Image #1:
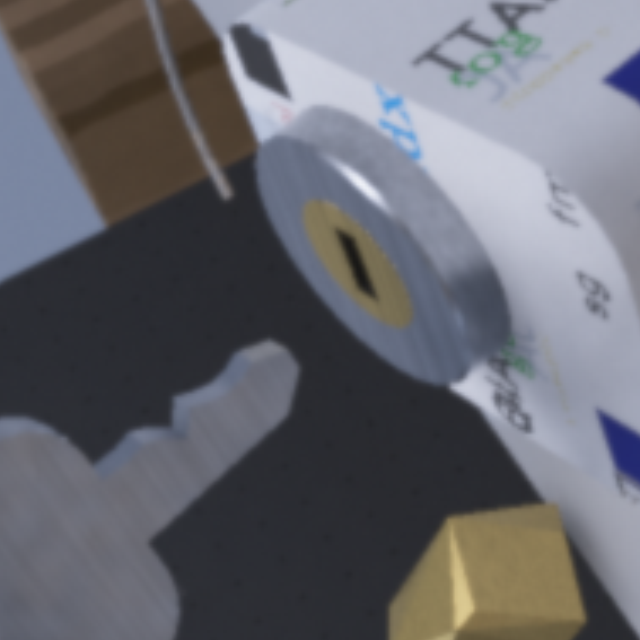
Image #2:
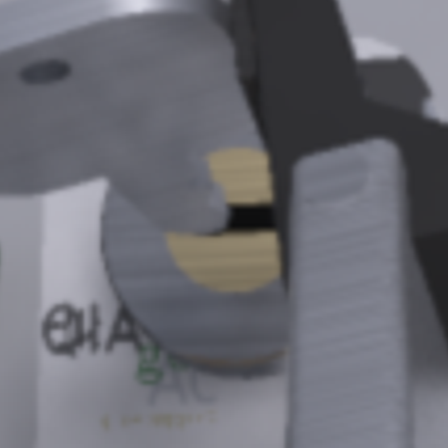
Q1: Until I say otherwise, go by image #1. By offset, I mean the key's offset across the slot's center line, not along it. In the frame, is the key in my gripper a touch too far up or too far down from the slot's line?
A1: down
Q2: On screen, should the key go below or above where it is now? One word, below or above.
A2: above
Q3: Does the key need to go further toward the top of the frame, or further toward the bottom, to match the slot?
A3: Further toward the top
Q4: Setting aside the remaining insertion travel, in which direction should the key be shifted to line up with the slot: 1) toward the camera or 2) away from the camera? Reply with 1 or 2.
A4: 2
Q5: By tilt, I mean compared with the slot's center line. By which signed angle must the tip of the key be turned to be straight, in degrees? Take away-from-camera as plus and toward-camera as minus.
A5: +3.3°
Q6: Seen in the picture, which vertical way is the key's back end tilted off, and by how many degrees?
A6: Down, 3.4°
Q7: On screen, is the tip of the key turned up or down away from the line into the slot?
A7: up
